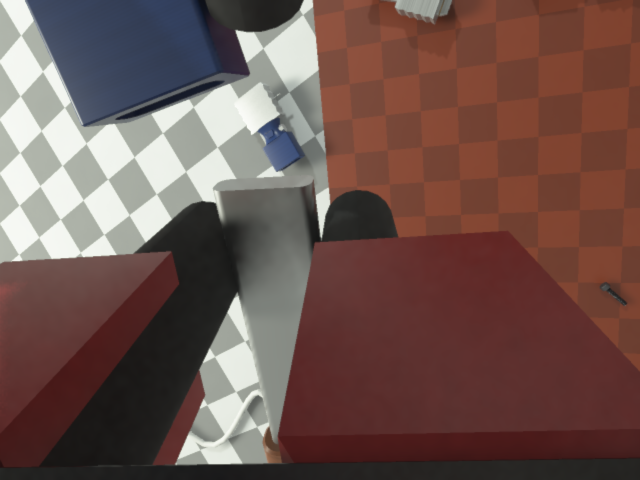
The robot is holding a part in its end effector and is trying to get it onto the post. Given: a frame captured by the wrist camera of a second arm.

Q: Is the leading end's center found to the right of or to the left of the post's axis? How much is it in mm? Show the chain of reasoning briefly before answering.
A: Leading end at (169, 100), post at (262, 182)
Gap along the axis ≈ 13.7 mm
Pushed straight on, it lands at (192, 188)
Its miss has a component of 69.8 px left
Scale that way ≈ 6.41 px/mm
Offset = 69.8 / 6.41 = 10.9 mm
Answer: 10.9 mm left

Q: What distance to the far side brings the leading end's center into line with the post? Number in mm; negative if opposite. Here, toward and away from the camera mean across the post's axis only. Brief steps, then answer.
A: Leading end at (169, 100), post at (262, 182)
Gap along the axis ≈ 13.7 mm
Pushed straight on, it lands at (192, 188)
Its miss has a component of 7.6 px to the far side
Scale that way ≈ 2.1 px/mm
Offset = 7.6 / 2.1 = 3.6 mm
Answer: -3.6

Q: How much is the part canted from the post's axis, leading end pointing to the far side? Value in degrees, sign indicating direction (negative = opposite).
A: -15

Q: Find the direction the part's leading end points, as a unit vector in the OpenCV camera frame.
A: [0.31, 0.92, 0.25]

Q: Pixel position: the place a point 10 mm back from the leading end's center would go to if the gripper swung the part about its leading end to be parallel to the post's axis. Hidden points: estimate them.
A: (149, 24)
